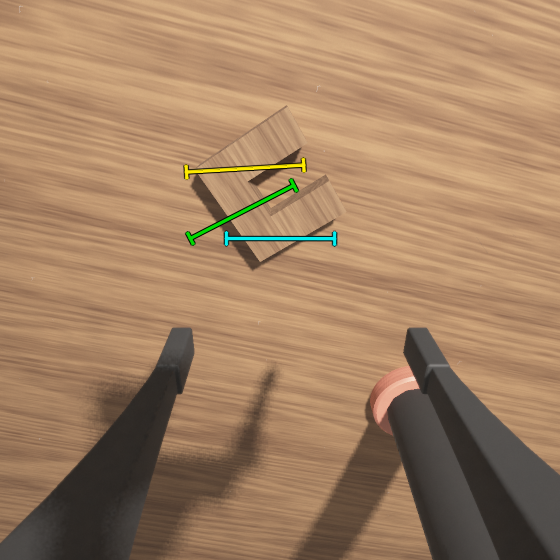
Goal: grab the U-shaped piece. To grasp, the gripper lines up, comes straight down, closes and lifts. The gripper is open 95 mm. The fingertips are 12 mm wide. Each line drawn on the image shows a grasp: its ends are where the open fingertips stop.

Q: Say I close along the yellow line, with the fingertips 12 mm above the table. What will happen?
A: It's held firmly, and lifts cleanly.
